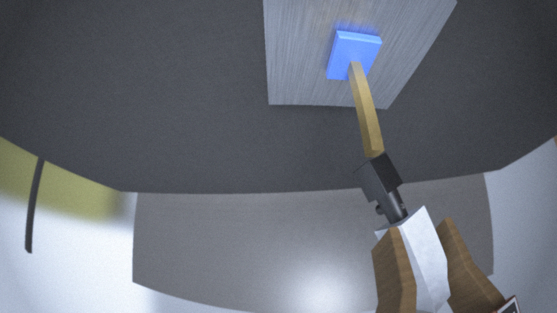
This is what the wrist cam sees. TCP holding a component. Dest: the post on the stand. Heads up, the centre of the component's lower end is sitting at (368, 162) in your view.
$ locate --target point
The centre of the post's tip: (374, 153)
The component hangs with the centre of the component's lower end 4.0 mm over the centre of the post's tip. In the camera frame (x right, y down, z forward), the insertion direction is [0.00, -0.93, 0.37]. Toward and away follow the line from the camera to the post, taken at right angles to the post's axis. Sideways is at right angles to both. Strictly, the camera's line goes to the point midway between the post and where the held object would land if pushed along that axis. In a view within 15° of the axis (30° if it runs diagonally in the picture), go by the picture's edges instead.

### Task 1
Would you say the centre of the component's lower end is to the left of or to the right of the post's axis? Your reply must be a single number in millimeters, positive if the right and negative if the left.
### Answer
-3

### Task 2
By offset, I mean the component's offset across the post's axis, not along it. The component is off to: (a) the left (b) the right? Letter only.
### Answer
a

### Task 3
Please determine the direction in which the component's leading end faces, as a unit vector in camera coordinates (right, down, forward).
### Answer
[-0.42, -0.85, 0.33]

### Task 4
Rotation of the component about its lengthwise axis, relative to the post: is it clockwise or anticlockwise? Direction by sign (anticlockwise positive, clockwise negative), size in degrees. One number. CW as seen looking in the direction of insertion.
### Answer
-9.5

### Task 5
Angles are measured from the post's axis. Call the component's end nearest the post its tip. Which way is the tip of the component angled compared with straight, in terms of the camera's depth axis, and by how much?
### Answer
Toward the camera, 12.5°

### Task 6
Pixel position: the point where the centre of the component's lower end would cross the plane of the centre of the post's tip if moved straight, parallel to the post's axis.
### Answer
(367, 154)

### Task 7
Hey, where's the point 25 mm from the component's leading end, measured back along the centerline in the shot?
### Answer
(395, 212)

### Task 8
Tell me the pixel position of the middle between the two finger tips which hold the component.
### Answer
(412, 235)

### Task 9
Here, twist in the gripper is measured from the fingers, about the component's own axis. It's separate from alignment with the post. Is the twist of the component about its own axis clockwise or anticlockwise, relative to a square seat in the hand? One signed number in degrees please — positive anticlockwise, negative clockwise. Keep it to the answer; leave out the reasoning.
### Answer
-9.6

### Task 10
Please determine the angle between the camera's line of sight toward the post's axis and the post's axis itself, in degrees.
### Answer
70.0
